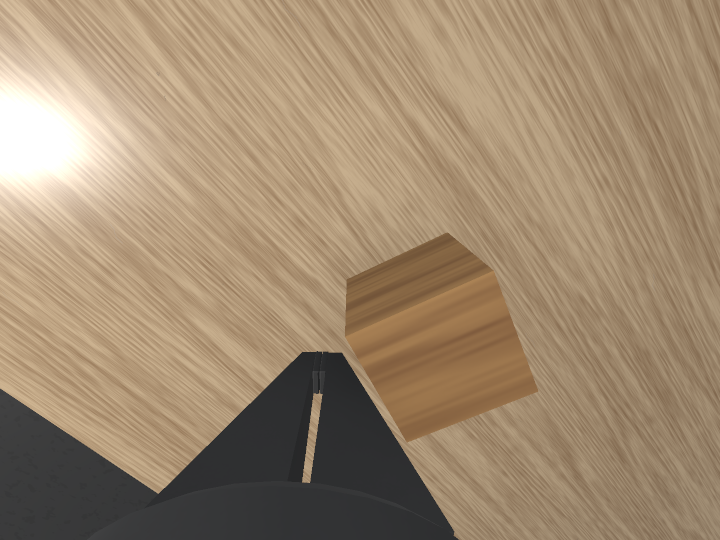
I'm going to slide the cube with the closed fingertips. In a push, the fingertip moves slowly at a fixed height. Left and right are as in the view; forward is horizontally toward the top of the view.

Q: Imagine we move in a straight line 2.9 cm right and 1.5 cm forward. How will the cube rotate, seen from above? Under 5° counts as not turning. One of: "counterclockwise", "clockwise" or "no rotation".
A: no rotation

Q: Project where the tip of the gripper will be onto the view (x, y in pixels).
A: [390, 329]

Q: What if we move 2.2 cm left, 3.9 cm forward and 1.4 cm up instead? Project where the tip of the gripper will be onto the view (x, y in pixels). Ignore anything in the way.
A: [251, 289]

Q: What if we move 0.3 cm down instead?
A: [322, 356]
